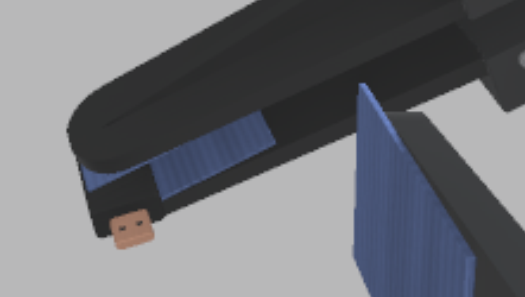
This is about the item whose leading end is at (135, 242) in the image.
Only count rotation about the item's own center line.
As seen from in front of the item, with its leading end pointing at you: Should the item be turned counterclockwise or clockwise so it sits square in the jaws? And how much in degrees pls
counterclockwise, 13 degrees
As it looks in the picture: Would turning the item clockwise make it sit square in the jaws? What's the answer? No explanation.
no
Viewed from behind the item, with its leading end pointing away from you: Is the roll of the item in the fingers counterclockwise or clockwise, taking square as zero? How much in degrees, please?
counterclockwise, 13 degrees
